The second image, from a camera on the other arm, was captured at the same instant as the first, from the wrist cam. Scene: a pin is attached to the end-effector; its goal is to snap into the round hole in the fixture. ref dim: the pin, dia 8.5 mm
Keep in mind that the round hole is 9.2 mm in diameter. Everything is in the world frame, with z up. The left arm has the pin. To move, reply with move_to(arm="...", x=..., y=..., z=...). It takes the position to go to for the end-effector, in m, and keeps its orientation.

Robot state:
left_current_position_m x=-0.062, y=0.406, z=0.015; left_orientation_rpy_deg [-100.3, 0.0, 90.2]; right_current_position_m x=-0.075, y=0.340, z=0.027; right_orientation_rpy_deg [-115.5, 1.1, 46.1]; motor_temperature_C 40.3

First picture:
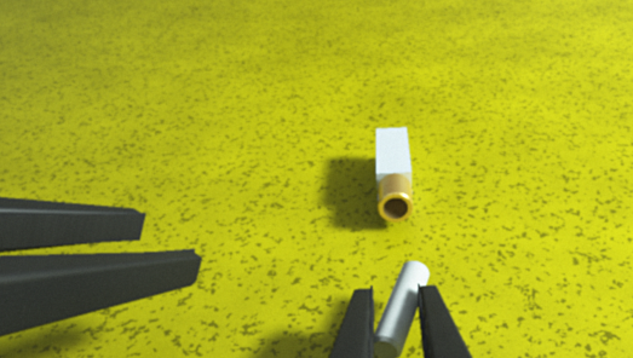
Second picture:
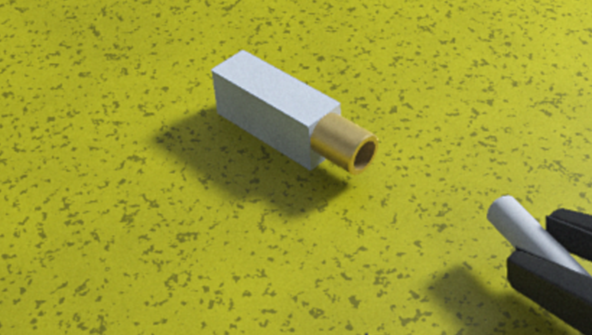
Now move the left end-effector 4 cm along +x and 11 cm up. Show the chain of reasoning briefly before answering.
Now at x=-0.062, y=0.406, z=0.015
Move by x=0.040, y=0.000, z=0.110
x: -0.062 + 0.040 = -0.022
y: 0.406 + 0.000 = 0.406
z: 0.015 + 0.110 = 0.125
Final answer: move_to(arm="left", x=-0.022, y=0.406, z=0.125)
